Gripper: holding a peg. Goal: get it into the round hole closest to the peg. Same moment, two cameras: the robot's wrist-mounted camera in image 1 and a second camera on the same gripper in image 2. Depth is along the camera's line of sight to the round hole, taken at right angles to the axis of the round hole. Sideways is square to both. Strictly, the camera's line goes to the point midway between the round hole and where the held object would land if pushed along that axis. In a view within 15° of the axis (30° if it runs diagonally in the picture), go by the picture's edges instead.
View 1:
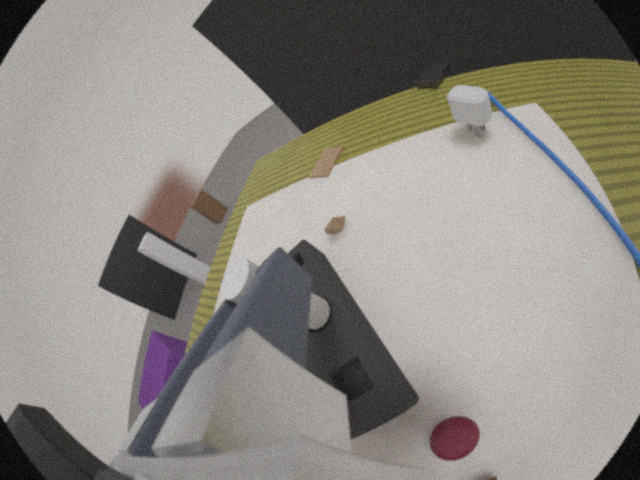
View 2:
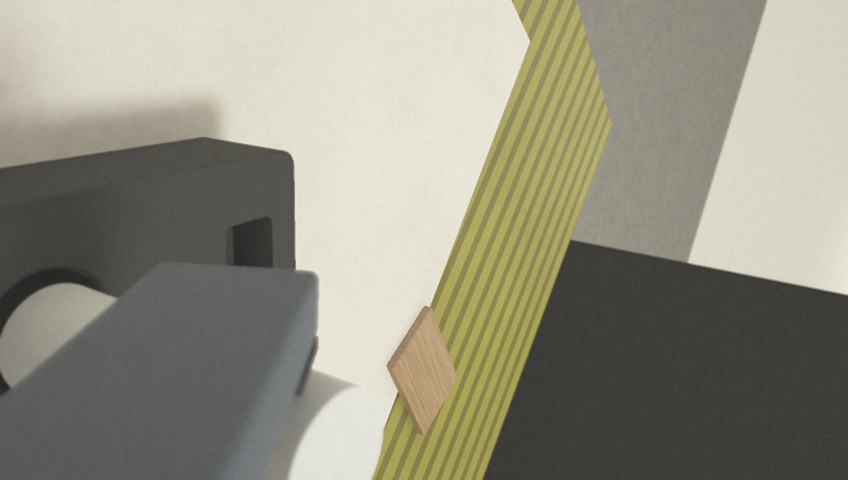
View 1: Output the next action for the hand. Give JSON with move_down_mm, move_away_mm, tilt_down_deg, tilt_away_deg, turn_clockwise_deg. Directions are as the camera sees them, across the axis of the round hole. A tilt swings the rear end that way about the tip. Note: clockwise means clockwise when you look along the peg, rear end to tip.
{"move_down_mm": 0.7, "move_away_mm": 0.5, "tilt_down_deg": 0, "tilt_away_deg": 0, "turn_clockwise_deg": 0}
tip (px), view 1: (315, 313)
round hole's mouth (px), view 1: (316, 314)
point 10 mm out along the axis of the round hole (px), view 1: (306, 310)
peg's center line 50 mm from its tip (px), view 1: (255, 287)
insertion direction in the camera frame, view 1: [0.58, 0.46, 0.67]
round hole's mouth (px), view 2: (51, 334)
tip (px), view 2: (57, 340)
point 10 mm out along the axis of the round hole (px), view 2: (87, 348)
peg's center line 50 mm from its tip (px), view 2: (267, 431)
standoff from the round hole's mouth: 1 mm
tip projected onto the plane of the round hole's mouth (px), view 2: (52, 338)
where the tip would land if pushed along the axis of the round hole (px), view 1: (317, 313)
